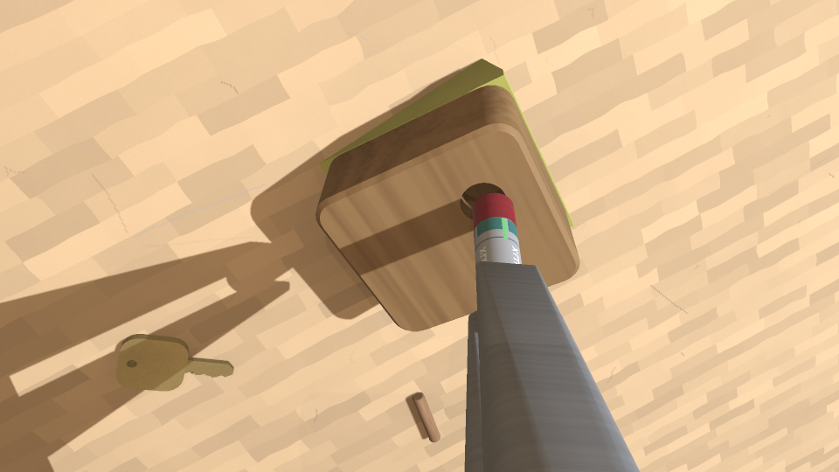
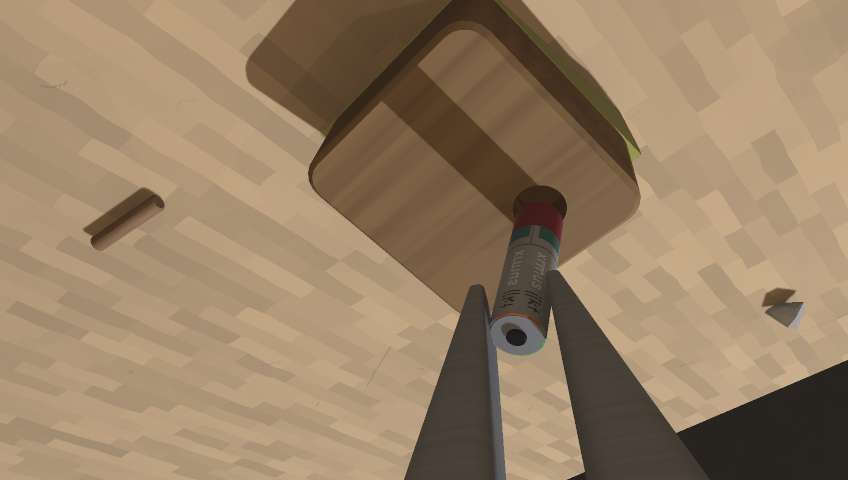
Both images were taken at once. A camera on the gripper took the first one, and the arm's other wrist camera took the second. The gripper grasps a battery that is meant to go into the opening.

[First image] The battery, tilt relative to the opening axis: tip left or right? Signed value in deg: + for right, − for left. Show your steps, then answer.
Tip at (493, 208)
20 mm back along its center line: (497, 249)
If it were straight, that would be at (497, 243)
The difference has a component of 0.9 px left
At about 3.16 px/mm, that's 0.9 / 3.16 = 0.3 mm
Its rear end leans asin(0.3 / 20) = 1° that way, so its tip points right
Answer: +1

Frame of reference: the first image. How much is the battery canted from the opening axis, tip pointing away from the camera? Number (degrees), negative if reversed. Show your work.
Tip at (493, 208)
20 mm back along its center line: (497, 249)
If it were straight, that would be at (497, 243)
The difference has a component of 6.1 px farther from the camera
At about 2.46 px/mm, that's 6.1 / 2.46 = 2.5 mm
Its rear end leans asin(2.5 / 20) = 7° that way, so its tip points closer to the camera
Answer: -7

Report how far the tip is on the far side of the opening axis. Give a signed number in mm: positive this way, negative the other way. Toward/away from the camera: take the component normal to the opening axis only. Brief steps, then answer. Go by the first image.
The first image: tip at (493, 208), opening at (483, 202)
The second image: tip at (539, 221), opening at (539, 208)
Let g be the gap along the axis, d the offset away from the first image's camera, and s the offset to the right in the first image
s ≈ 3.1 mm
In the first image it looks 2.2 mm out along the axis: 0.56 g + 0.83 d - 0.01 s = 2.2
In the second image it looks -0.3 mm across the axis (right is positive): -0.94 d + 0.35 s = -0.3
Solving: g = 1.8 mm, d = 1.5 mm
Answer: +1.5
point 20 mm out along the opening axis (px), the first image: (486, 237)
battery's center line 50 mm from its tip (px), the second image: (516, 335)
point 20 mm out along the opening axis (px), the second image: (540, 245)
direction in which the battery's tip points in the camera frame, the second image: [0.24, -0.58, 0.78]
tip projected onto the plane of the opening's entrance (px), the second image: (538, 218)
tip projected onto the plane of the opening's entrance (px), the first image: (492, 205)

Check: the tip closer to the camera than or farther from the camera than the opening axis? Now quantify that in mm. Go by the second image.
farther, 3.4 mm

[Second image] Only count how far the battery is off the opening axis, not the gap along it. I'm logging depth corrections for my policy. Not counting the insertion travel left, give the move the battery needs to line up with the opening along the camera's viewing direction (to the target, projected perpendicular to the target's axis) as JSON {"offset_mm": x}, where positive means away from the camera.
{"offset_mm": -3.4}
